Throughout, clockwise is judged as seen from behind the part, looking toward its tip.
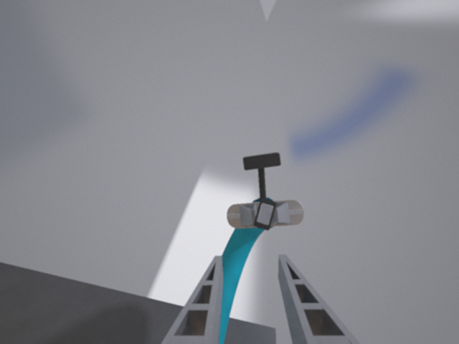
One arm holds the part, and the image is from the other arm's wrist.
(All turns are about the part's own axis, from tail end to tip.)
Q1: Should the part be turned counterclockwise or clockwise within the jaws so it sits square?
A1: clockwise

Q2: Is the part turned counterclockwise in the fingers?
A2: yes
